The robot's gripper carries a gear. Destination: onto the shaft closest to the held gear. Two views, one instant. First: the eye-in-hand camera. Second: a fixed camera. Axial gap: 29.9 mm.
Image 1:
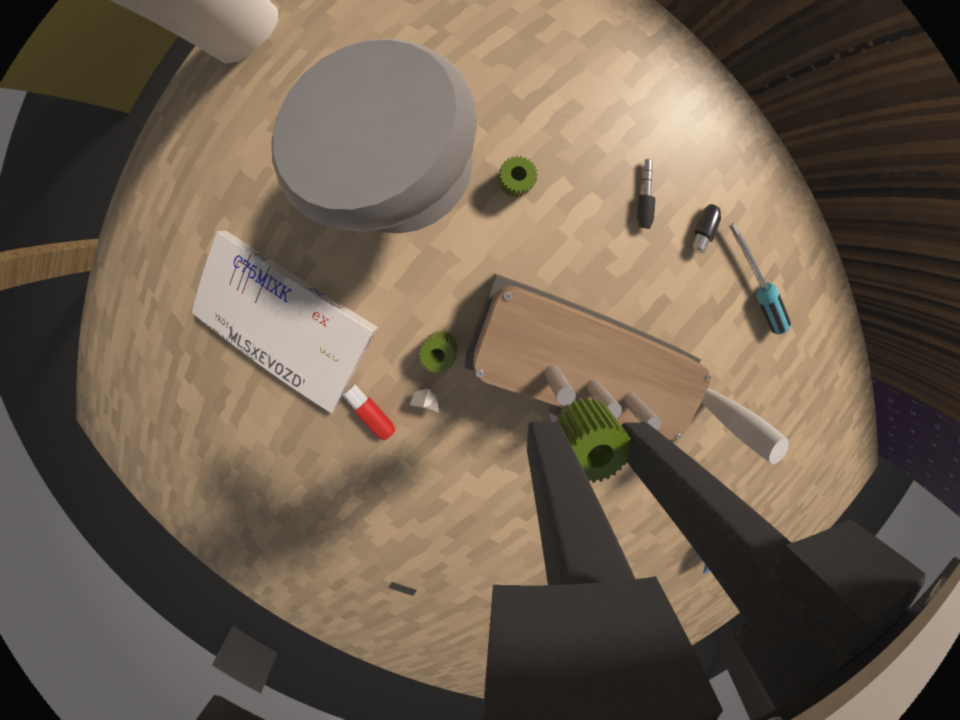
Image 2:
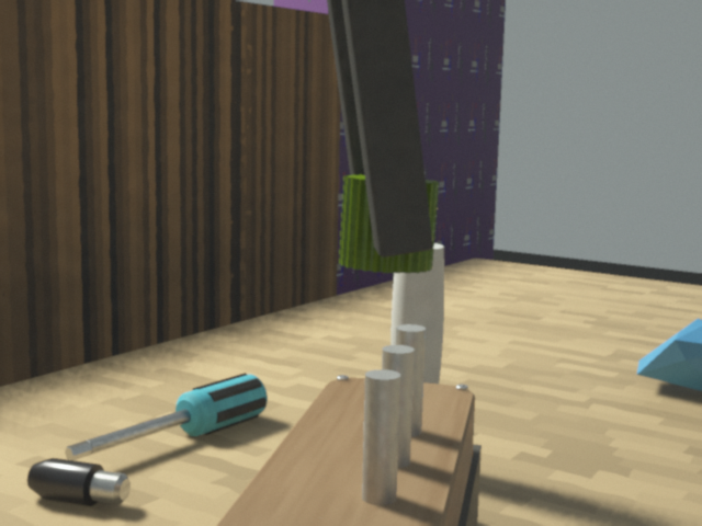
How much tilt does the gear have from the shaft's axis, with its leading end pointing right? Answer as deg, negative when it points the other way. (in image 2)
-2.1

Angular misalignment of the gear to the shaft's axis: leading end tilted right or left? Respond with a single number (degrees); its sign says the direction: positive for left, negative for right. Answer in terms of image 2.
2.1

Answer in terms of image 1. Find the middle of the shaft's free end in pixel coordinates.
(566, 396)

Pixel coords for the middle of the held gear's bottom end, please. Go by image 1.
(582, 424)

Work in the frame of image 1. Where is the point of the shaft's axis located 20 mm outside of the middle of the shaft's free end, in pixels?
(576, 414)

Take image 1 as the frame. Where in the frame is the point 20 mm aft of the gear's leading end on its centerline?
(597, 451)

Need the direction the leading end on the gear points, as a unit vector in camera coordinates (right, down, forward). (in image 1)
[-0.02, -0.33, 0.95]

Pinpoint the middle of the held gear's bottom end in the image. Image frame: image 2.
(385, 265)

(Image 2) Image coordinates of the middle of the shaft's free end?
(382, 374)

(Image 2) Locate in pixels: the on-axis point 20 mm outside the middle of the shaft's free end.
(385, 302)

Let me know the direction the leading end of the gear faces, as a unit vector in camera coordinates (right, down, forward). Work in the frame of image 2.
[-0.06, 0.99, 0.15]

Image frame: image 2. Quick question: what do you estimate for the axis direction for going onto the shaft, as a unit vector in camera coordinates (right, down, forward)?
[-0.02, 0.98, 0.17]

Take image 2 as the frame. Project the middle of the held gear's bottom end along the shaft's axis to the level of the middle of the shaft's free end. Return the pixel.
(382, 374)

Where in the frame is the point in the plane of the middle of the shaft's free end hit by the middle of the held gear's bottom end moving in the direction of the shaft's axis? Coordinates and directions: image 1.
(566, 396)

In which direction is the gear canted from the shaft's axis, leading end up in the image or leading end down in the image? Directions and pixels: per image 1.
up

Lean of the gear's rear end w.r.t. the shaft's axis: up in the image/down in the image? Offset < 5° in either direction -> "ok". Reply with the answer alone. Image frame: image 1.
ok
